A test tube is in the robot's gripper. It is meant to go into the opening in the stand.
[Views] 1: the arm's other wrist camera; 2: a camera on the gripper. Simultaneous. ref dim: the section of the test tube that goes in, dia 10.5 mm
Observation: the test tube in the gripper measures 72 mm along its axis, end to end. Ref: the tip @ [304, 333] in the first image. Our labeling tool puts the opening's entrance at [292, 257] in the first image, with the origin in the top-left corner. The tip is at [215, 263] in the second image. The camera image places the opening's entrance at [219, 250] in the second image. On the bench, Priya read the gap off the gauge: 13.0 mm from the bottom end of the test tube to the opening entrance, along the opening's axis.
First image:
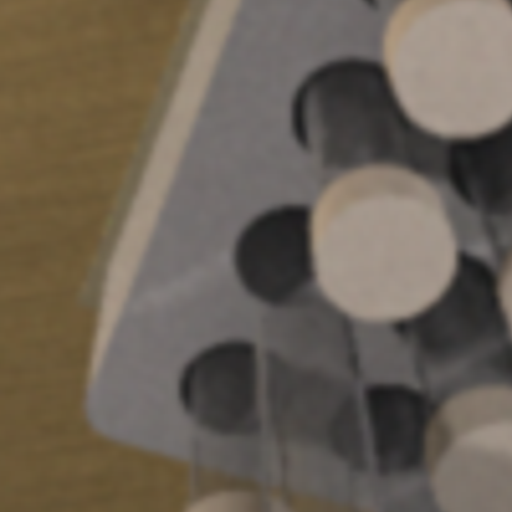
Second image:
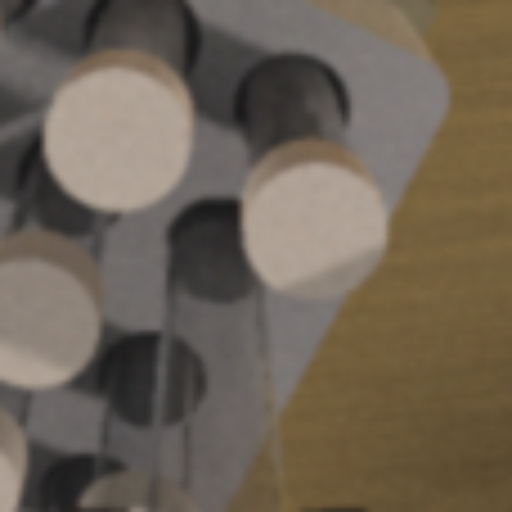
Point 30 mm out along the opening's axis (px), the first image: [305, 380]
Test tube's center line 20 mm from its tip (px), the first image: [314, 424]
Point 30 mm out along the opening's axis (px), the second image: [219, 361]
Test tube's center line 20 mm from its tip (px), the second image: [215, 341]
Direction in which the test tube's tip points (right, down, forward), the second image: [0.00, -0.27, 0.96]
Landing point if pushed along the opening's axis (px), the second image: [215, 222]
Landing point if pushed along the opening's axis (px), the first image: [299, 283]
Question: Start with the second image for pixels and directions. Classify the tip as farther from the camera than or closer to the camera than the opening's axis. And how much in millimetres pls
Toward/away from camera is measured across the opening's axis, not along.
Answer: 4 mm closer
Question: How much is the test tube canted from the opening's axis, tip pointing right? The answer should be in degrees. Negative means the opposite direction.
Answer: 0
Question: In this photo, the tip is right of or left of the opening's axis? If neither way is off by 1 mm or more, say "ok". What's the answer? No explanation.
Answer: ok
